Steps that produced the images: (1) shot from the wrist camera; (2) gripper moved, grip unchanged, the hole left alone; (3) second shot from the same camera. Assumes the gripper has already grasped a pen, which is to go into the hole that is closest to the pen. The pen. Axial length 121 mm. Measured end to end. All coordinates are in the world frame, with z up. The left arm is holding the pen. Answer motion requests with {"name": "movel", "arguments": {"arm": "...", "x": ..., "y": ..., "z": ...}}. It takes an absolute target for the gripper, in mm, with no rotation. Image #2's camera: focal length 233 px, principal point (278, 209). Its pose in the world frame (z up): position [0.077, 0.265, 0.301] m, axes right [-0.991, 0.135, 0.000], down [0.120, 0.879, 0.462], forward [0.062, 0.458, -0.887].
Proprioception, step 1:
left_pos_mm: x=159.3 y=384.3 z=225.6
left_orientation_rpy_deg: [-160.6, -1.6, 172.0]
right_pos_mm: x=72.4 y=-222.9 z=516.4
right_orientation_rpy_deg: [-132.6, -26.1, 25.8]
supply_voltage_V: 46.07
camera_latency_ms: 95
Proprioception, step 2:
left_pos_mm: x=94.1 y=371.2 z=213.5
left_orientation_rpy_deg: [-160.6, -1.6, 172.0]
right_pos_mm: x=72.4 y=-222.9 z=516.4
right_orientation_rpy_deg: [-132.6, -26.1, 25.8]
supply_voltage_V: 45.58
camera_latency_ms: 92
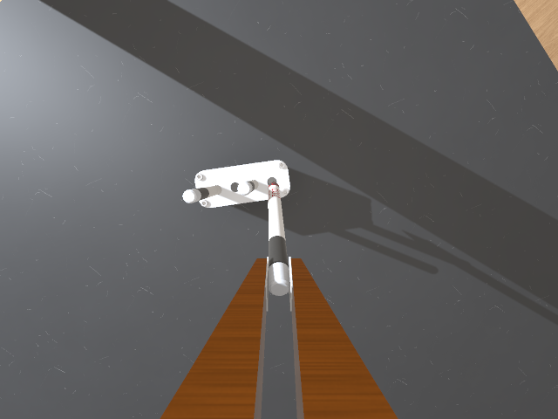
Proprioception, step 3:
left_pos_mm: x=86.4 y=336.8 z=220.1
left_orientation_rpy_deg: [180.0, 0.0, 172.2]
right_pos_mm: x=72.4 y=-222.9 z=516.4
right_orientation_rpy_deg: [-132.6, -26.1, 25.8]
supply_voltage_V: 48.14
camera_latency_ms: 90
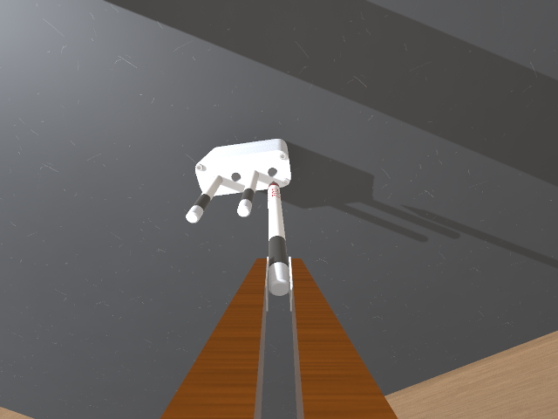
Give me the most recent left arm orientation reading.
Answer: [180.0, 0.0, 172.2]
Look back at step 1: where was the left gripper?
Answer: x=159.3 y=384.3 z=225.6
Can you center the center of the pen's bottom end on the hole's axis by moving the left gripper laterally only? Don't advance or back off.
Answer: {"name": "movel", "arguments": {"arm": "left", "x": 87.8, "y": 337.7, "z": 220.1}}
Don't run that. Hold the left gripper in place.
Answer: {"name": "movel", "arguments": {"arm": "left", "x": 86.4, "y": 336.8, "z": 220.1}}
